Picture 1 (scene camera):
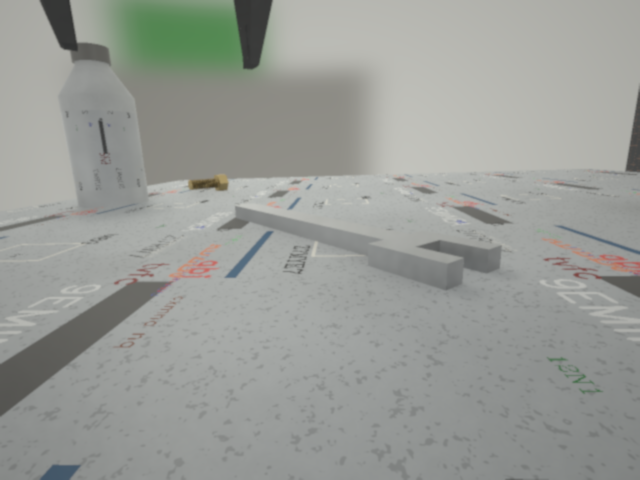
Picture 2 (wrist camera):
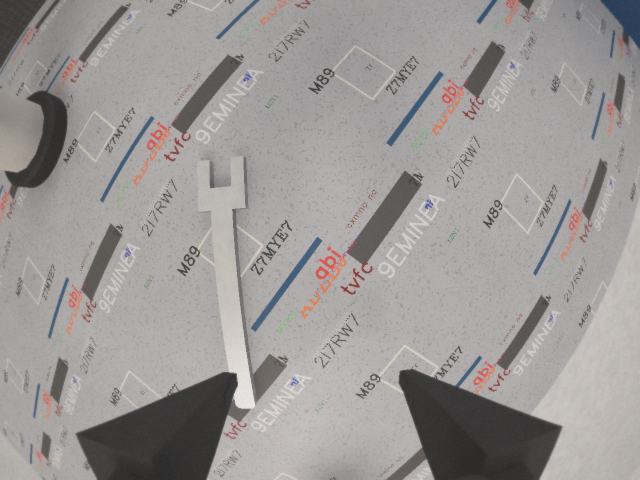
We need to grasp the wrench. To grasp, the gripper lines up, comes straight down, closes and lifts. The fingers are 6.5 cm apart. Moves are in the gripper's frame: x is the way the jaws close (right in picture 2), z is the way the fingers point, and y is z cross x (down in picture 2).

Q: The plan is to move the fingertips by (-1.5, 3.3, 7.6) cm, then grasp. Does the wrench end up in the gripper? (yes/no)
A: no
